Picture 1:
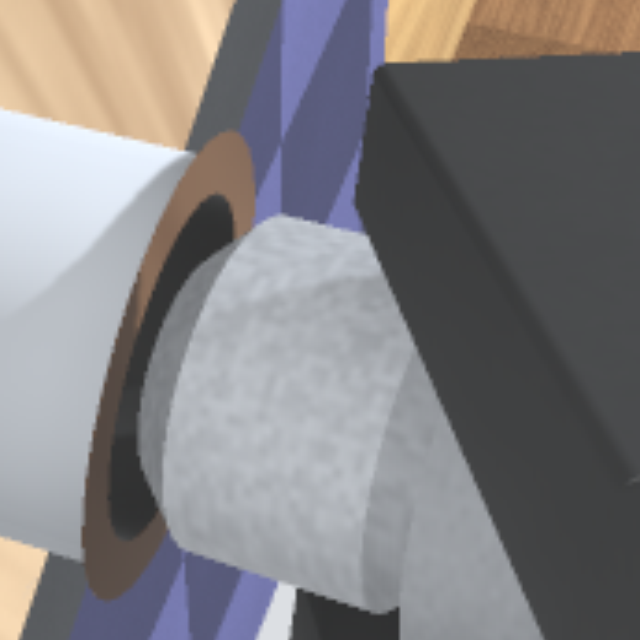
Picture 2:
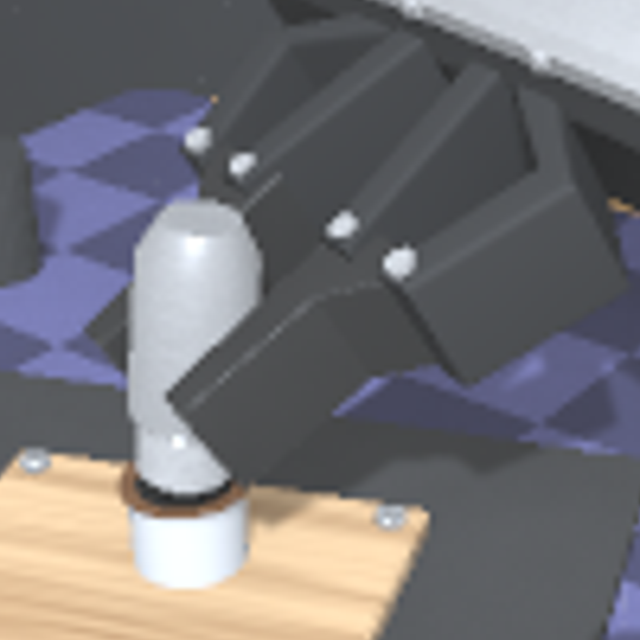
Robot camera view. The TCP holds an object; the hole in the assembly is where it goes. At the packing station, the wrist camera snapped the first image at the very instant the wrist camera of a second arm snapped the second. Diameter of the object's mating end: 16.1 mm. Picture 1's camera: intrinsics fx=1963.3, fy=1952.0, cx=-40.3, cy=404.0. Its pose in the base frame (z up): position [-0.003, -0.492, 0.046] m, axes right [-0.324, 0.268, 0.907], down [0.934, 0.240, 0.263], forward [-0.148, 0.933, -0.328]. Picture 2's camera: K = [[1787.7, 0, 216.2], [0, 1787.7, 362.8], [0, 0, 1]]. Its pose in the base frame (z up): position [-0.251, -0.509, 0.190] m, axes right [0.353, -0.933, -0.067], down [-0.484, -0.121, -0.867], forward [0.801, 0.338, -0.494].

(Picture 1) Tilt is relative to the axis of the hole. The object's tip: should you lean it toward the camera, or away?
toward
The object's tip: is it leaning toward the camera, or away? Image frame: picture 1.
away
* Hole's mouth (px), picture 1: (174, 368)
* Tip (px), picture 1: (193, 372)
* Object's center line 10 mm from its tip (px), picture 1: (397, 430)
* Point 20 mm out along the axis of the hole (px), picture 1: (609, 486)
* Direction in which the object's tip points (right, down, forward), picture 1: [-0.85, -0.27, 0.45]
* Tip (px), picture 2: (183, 477)
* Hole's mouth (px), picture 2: (184, 481)
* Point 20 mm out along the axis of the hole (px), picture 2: (175, 378)
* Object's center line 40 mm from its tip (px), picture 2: (197, 265)
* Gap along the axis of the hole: 0.9 mm
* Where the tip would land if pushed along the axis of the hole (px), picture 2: (183, 481)
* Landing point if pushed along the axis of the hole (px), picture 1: (175, 367)
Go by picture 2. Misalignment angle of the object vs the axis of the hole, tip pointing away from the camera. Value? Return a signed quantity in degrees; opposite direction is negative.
1
